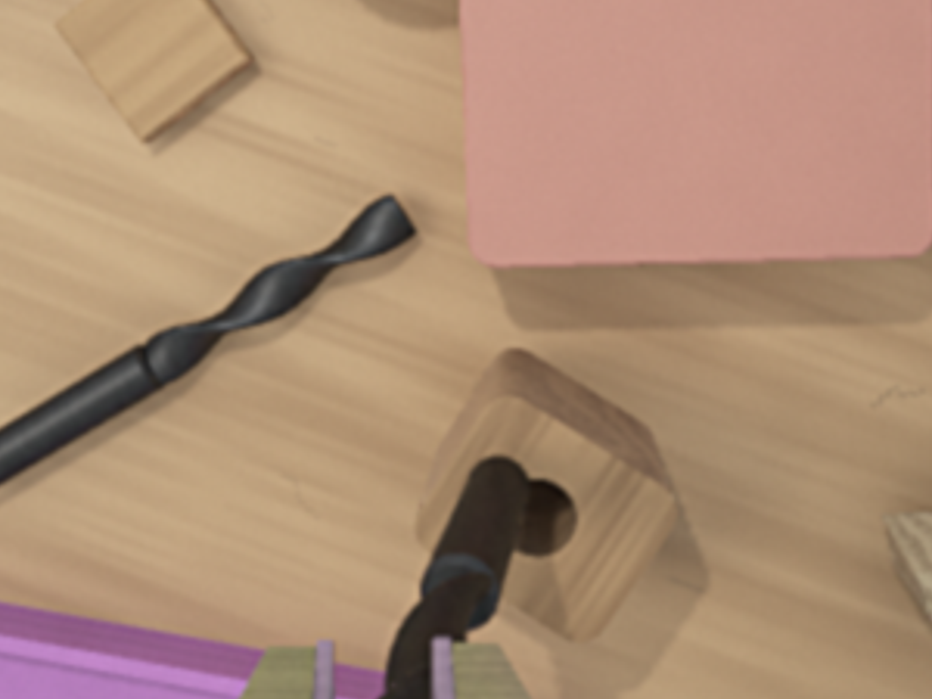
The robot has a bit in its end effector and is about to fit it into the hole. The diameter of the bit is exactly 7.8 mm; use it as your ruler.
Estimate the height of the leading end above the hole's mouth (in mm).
2 mm
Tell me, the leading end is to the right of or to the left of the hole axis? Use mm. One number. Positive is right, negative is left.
-5
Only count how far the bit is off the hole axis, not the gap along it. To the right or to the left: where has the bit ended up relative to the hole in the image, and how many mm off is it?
To the left, 5 mm
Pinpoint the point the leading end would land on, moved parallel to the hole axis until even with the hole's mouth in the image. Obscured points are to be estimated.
(500, 479)
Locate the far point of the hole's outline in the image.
(533, 557)
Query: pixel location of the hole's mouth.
(536, 517)
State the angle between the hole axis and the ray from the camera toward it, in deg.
18°
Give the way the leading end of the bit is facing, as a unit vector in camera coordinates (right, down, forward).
[0.19, -0.08, 0.98]
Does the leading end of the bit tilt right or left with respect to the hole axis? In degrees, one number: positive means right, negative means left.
4
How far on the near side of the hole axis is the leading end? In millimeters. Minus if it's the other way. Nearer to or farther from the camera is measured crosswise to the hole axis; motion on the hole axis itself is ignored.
4
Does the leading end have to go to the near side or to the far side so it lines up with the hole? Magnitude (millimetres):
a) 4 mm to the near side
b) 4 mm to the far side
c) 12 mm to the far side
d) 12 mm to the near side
b
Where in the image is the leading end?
(499, 484)
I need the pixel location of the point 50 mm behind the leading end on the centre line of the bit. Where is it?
(435, 656)
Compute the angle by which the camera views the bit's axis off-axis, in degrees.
18°
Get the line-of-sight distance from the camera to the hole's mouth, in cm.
16.5 cm
